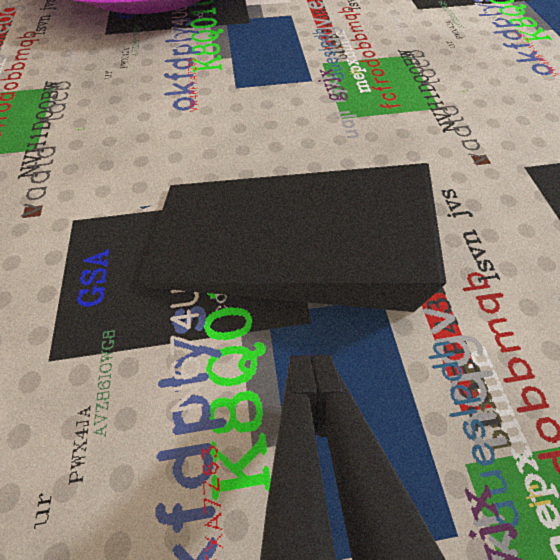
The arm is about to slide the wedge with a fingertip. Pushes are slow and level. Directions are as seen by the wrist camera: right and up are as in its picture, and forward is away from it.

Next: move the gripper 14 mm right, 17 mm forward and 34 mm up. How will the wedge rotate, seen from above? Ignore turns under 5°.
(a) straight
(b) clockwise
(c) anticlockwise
c
